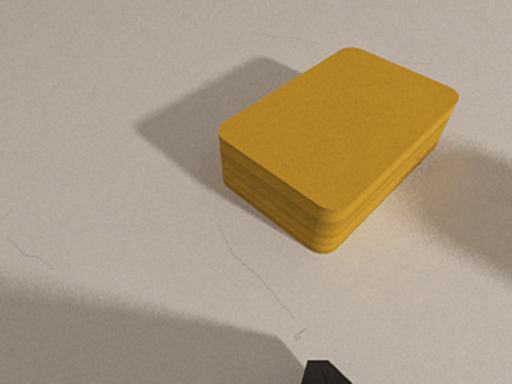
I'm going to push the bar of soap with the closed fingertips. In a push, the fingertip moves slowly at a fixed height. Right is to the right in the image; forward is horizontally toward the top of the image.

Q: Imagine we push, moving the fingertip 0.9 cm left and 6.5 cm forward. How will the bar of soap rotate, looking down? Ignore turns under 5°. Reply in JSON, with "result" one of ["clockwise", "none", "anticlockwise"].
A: {"result": "clockwise"}

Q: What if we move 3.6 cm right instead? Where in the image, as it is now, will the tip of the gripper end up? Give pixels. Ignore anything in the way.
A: [442, 371]
